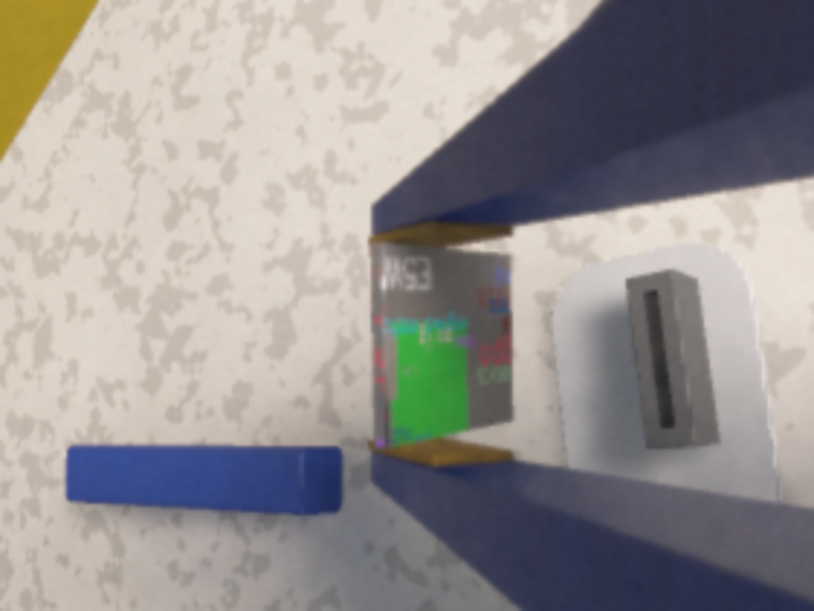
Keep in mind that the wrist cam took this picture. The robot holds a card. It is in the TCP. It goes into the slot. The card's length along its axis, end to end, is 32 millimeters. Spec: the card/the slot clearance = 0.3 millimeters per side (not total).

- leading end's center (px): (506, 337)
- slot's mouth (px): (659, 358)
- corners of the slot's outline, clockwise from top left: (642, 292), (657, 289), (675, 427), (660, 429)
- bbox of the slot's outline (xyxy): [642, 289, 675, 429]
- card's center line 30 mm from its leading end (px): (387, 345)
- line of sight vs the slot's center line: 21 degrees
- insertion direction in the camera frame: [0.55, 0.09, 0.83]
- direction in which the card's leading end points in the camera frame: [0.55, -0.03, 0.84]
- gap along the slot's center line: 44.0 mm
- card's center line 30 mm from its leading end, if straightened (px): (385, 315)
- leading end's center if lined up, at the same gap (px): (546, 335)
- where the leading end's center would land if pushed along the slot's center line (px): (625, 360)

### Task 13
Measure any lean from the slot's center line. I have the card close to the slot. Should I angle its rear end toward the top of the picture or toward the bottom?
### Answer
Top

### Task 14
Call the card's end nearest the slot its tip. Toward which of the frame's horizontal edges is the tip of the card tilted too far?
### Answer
Toward the top edge

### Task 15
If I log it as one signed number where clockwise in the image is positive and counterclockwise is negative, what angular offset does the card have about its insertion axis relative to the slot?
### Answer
10°

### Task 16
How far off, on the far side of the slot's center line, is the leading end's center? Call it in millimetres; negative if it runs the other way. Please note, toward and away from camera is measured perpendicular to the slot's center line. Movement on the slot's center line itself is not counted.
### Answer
6.2

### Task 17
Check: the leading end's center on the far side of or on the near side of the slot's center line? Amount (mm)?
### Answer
far side, 6.2 mm

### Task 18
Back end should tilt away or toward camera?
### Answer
away
